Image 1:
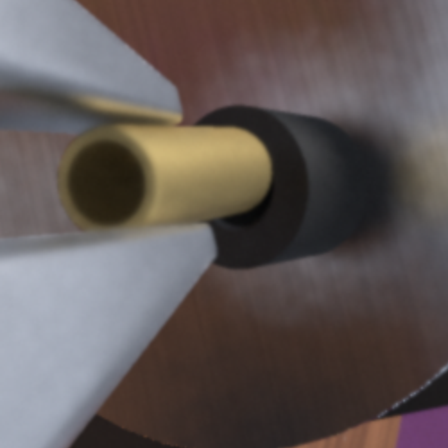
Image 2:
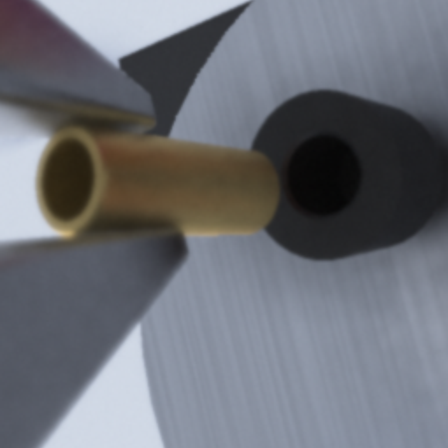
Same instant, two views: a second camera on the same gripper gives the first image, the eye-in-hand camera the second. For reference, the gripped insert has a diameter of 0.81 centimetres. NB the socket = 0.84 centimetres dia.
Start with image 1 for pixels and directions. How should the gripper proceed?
Tilt the gripped insert's back end 3° toward the top of the picture and 10° further from the camera, pivoting on its tip. Move the gripped insert 1.7 mm toward the bottom of the picture and 4.4 mm further from the camera. Then guide it straight in.
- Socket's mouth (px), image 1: [236, 187]
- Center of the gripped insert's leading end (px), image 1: [231, 170]
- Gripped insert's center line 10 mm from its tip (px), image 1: [172, 176]
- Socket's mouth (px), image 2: [320, 175]
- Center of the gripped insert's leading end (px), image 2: [245, 192]
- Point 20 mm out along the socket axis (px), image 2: [196, 172]
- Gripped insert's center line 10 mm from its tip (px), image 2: [160, 186]
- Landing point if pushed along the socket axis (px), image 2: [283, 191]
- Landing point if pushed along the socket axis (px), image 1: [271, 171]
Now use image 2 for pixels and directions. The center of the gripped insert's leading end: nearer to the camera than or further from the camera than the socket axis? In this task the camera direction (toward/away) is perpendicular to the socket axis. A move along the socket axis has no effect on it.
Further
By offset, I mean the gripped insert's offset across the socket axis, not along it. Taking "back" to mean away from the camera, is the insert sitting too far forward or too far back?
too far back
